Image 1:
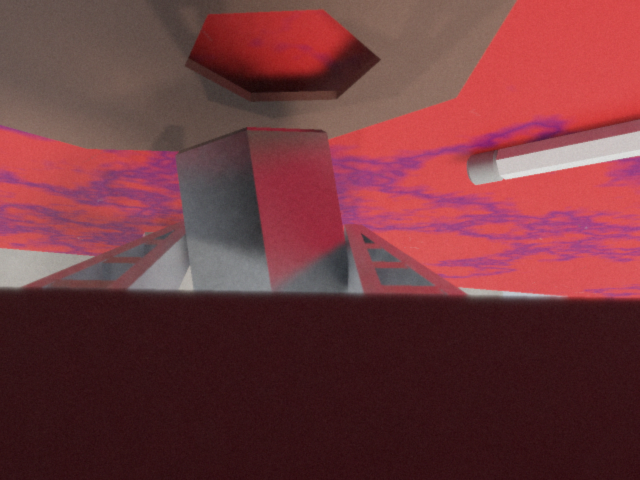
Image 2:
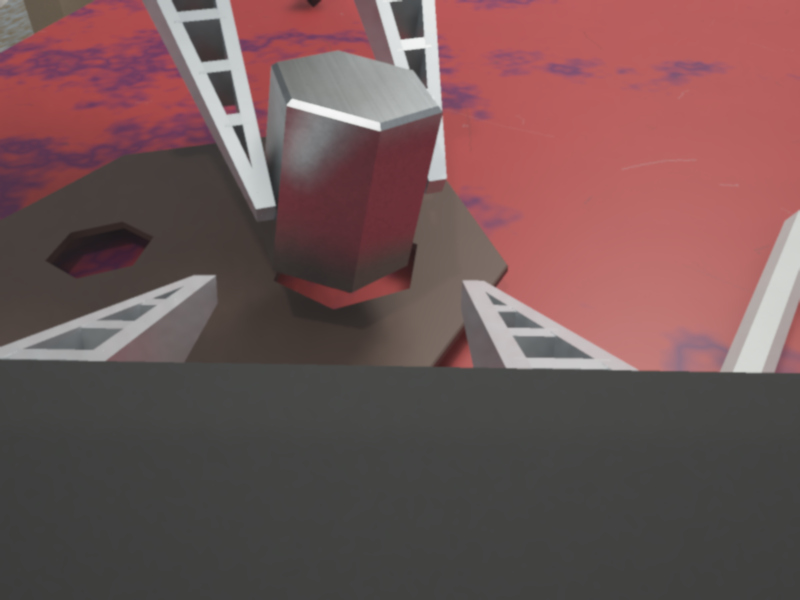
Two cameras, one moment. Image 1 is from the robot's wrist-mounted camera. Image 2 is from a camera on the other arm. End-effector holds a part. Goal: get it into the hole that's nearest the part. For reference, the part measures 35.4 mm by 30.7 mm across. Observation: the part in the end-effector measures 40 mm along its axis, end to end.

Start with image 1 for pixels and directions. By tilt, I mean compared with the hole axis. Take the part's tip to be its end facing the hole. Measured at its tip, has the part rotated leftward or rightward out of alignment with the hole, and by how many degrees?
Leftward, 10.5°
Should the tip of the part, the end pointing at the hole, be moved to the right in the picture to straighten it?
Yes
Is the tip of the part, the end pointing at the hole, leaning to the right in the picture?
No
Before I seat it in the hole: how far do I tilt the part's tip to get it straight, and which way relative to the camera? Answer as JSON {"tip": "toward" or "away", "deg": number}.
{"tip": "away", "deg": 3.7}
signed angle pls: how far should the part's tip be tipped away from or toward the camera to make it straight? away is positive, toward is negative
+3.7°
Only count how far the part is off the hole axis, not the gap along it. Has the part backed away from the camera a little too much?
Yes
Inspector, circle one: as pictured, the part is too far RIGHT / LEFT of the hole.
Left
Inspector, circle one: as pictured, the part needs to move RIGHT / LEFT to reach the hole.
Right
